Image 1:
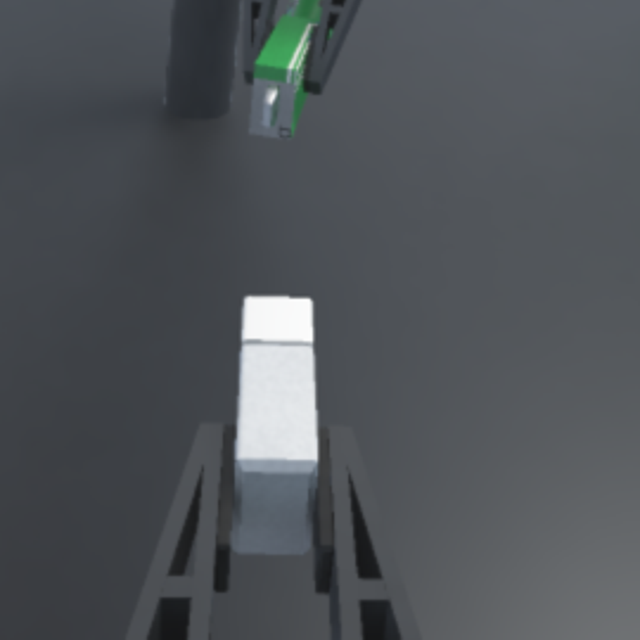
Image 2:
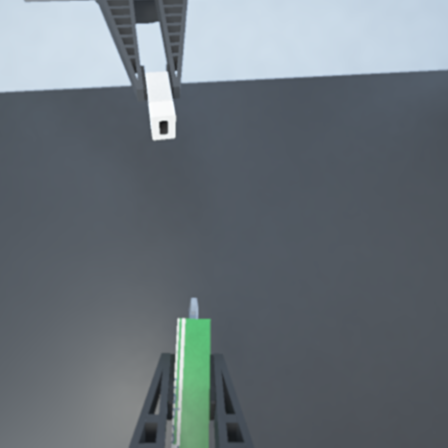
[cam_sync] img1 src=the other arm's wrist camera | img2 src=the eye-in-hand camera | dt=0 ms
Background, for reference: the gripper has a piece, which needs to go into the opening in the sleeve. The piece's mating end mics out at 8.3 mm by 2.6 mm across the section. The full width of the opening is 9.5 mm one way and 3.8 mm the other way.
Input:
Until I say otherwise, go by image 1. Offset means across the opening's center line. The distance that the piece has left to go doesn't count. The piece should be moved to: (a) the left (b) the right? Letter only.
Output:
b
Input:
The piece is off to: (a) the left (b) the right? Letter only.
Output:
a
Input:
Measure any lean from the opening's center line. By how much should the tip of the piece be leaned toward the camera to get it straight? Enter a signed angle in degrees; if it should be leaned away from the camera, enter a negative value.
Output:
-7°
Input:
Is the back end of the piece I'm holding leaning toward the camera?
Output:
No.
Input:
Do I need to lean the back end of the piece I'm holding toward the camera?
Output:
Yes.
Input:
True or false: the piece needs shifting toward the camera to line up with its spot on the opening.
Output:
True
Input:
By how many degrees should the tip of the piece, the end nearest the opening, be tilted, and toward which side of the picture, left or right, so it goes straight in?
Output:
11° to the right
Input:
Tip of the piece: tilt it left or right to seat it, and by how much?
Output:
Right by 11°
